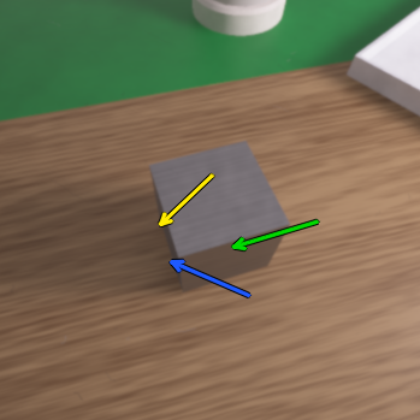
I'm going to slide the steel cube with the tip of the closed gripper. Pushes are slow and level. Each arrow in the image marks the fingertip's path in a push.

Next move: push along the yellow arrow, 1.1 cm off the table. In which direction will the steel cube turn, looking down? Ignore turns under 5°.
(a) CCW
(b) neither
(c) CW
a
